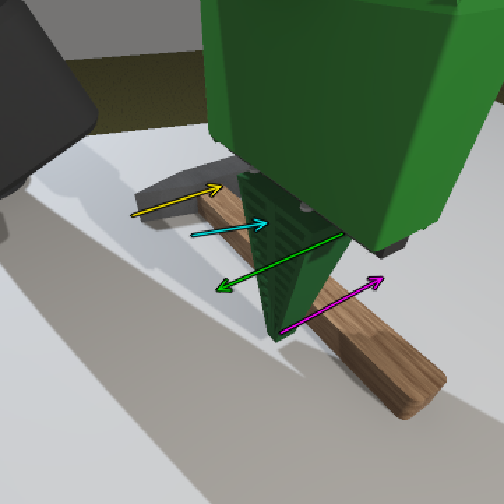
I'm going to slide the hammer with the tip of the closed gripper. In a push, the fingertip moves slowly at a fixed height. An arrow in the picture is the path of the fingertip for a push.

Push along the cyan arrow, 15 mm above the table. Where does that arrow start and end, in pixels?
From [192, 235] to [266, 223]

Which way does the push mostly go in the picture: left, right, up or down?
right

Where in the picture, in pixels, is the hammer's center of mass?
[213, 194]

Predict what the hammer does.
It slides, and turns counterclockwise by about 25° (seen from above).
